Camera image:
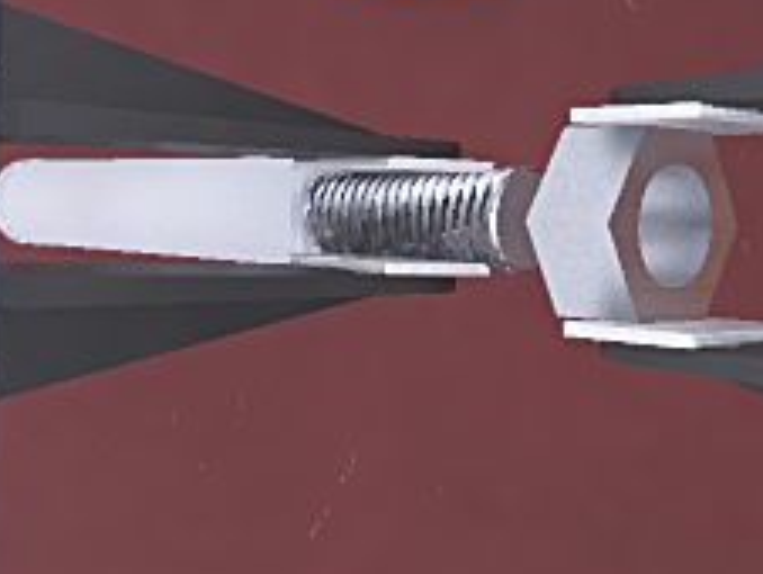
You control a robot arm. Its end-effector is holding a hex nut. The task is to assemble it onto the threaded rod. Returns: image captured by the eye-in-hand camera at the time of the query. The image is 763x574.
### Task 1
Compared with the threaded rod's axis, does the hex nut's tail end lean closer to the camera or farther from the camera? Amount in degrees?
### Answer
0°
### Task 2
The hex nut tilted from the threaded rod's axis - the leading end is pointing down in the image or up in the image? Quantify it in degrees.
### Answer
0°
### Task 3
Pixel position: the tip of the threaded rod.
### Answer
(528, 220)
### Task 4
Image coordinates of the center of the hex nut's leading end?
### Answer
(592, 222)
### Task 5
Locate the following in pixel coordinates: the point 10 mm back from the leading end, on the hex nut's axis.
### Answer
(674, 225)
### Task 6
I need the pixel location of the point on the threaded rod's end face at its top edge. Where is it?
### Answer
(530, 168)
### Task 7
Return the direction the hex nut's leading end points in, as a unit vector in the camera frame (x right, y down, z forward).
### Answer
[-0.64, -0.04, 0.76]
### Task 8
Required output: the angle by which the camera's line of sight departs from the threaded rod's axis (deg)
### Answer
50°
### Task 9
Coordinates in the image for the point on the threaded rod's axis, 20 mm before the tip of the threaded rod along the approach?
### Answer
(686, 226)
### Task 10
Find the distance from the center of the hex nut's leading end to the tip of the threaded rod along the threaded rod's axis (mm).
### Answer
9 mm
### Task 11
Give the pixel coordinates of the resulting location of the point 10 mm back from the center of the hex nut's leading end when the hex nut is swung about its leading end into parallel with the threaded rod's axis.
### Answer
(674, 225)
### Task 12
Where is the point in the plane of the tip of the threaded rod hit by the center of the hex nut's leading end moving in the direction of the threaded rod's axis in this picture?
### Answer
(528, 220)
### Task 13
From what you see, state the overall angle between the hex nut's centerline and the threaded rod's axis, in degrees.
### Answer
0°
